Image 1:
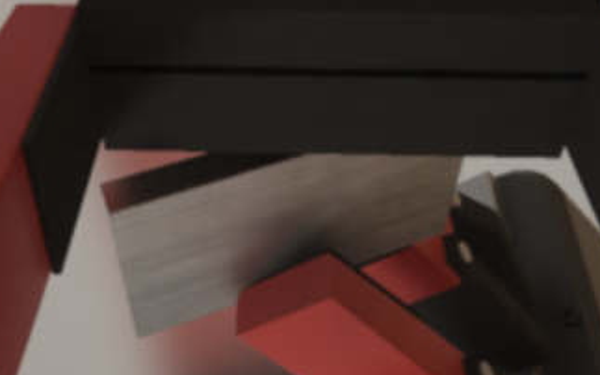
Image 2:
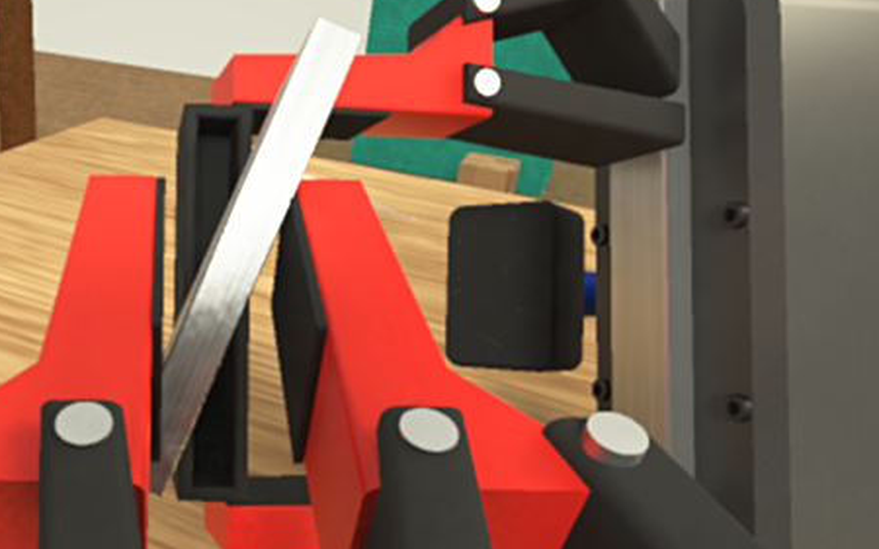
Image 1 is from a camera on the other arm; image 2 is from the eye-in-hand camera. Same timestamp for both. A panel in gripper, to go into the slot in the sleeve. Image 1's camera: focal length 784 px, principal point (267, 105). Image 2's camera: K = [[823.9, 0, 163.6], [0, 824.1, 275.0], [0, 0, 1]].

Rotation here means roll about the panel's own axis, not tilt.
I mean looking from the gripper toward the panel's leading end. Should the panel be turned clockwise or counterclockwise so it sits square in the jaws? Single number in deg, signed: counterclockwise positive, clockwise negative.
23
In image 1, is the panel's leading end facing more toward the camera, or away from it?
Toward
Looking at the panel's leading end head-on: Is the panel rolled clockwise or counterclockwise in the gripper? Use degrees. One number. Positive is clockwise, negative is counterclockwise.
-23
